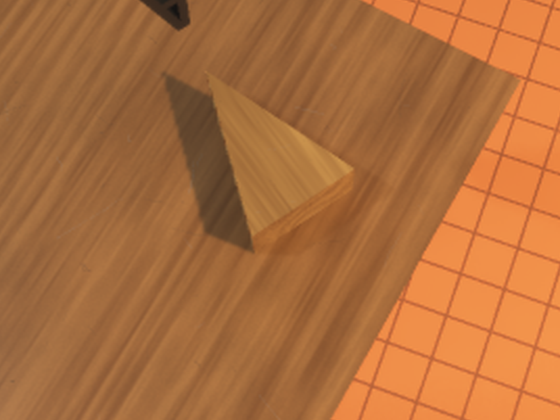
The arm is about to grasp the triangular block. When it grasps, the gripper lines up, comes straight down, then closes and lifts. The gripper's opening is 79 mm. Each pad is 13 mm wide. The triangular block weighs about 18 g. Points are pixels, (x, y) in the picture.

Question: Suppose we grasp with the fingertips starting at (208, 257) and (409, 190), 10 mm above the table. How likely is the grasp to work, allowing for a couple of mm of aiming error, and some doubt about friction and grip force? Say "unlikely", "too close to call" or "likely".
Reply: too close to call
